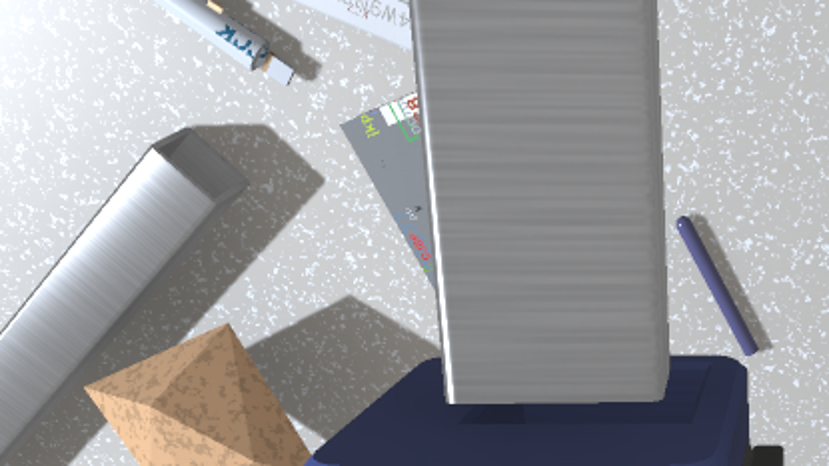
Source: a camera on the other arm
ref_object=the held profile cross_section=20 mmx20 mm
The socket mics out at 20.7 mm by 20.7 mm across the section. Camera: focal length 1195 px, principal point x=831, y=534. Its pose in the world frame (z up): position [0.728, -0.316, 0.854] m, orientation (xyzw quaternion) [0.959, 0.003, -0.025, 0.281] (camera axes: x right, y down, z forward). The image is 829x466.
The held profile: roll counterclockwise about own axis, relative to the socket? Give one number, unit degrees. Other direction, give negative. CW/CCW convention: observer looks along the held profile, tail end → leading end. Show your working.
Across its leading end, its midline runs from x=464, y=384 to x=667, y=382
Matched to the socket, that would run from x=466, y=382 to x=666, y=384
So it's rolled about 5° counterclockwise
Answer: 5
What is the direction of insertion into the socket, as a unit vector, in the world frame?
[0.00, -0.99, 0.16]
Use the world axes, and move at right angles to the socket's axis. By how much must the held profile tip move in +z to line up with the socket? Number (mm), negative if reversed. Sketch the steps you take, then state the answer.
Move right ≈ 2.9 mm, along [0.97, -0.04, -0.26]
Move away from the camera ≈ 1.4 mm, along [-0.26, -0.16, -0.95]
z: 2.9 × -0.26 + 1.4 × -0.95 = -2.1 mm
Answer: -2.1
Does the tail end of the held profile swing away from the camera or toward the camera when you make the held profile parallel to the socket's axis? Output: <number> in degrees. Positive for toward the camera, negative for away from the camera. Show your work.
If it were straight, the held profile would be seen about 74° from end-on
It's seen about 80° from end-on
Its tail end leans 80 - 74 = 6° away from the camera, so its leading end points toward the camera
Answer: 6
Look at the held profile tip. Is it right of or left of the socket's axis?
Left
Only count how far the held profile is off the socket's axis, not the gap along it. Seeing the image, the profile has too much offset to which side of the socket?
The left
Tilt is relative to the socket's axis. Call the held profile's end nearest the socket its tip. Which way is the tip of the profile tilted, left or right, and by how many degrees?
Left, 2 degrees
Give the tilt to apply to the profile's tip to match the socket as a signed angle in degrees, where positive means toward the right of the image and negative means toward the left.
+2°
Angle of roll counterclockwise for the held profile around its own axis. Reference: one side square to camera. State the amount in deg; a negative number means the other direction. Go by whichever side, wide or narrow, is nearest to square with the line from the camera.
-7
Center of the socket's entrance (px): x=596, y=390
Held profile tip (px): x=566, y=383
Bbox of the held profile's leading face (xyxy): [442, 365, 670, 404]
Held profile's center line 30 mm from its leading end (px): x=546, y=62
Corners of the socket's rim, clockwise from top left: x=519, y=363, x=707, y=363, x=686, y=421, x=466, y=421
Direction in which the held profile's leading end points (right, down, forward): [-0.01, 0.95, 0.30]
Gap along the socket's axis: 1.3 mm
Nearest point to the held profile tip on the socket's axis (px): x=595, y=378
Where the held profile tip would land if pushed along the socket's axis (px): x=567, y=395
